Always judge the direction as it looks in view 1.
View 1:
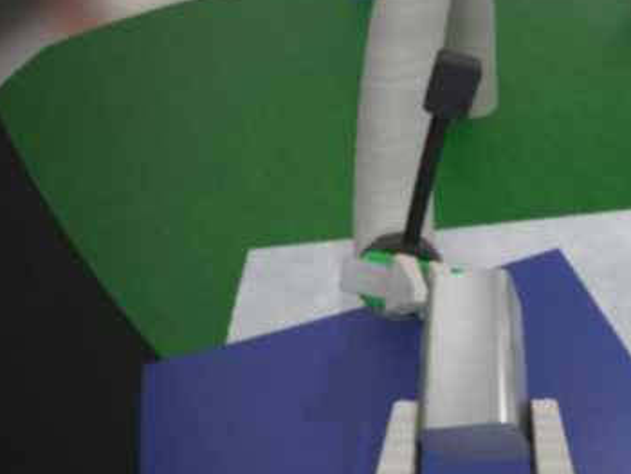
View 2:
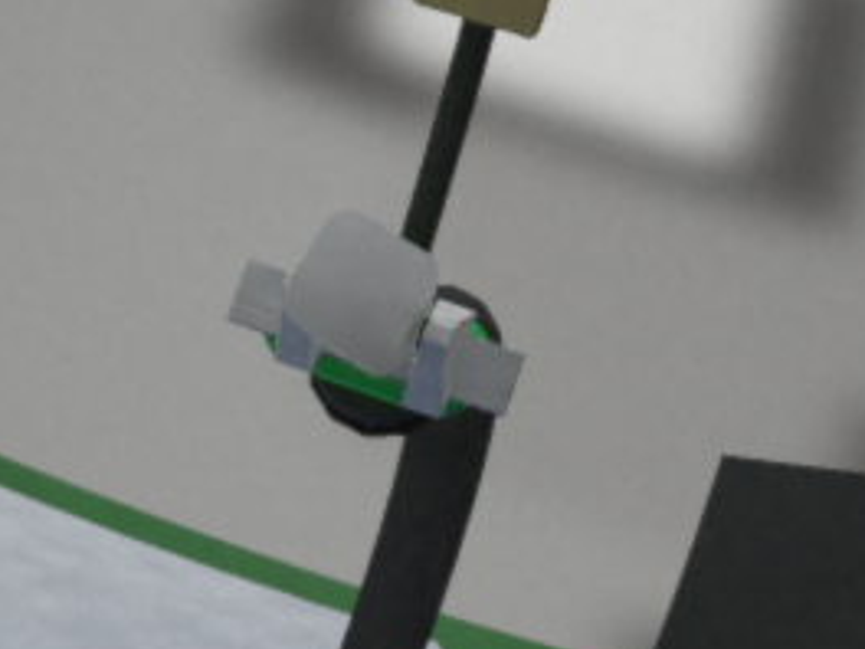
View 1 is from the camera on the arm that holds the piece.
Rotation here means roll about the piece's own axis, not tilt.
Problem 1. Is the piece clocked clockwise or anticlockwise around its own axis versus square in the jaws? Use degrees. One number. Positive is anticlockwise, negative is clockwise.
+12
